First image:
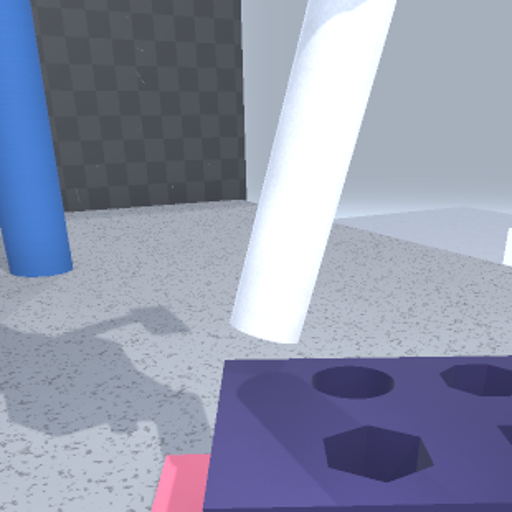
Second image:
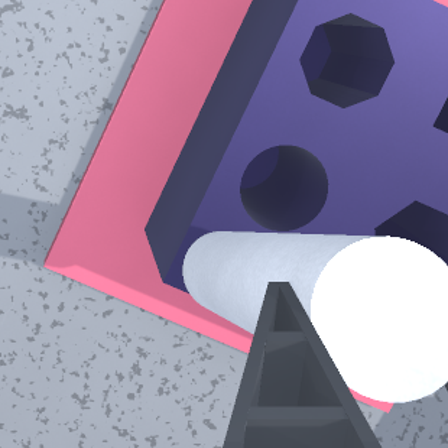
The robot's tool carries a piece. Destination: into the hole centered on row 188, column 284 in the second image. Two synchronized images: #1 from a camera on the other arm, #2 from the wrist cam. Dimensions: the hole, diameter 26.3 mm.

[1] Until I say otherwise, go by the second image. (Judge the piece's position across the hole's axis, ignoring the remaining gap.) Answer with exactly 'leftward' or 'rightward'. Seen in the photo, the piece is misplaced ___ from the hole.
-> leftward
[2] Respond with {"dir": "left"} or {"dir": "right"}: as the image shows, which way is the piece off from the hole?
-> {"dir": "left"}
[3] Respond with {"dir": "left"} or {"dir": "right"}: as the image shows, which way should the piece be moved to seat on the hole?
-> {"dir": "right"}
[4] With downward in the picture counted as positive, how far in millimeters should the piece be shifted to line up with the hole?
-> -21 mm
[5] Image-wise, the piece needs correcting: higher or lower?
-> Higher
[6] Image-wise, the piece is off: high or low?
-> Low
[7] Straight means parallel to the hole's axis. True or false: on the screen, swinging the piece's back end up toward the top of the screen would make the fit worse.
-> True
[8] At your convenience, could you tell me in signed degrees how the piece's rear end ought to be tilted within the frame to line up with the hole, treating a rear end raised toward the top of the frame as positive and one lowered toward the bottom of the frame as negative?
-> -17.2°
